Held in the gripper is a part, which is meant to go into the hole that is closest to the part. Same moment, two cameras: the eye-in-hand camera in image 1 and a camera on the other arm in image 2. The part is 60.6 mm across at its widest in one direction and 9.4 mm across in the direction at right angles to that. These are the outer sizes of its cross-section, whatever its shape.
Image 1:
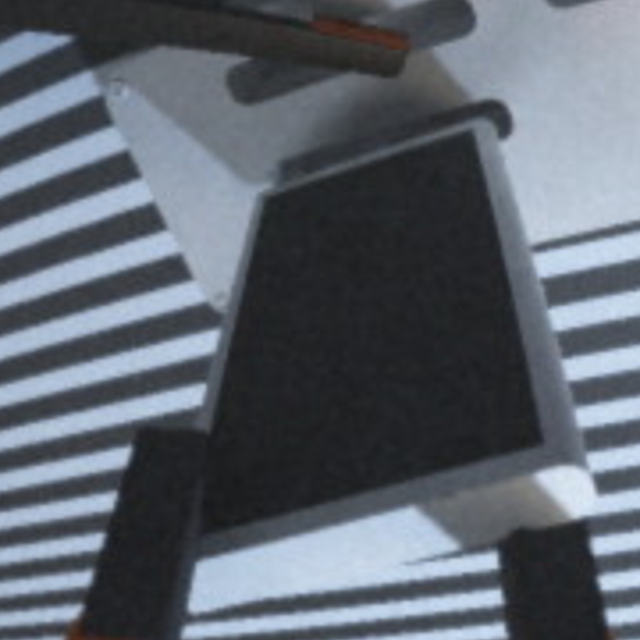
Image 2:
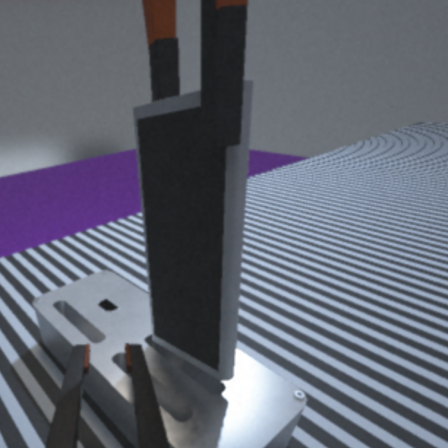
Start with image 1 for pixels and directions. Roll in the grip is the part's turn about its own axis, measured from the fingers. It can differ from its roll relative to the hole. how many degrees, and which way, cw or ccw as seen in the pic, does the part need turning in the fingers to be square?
22° cw
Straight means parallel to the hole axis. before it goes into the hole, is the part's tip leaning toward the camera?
no
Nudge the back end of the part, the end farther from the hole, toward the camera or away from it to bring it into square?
Away from it
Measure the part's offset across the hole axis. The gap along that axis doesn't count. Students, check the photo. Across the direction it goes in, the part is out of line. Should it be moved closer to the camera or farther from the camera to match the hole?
Closer
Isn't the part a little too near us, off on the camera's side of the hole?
No
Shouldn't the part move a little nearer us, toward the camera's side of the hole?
Yes
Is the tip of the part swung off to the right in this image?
No.
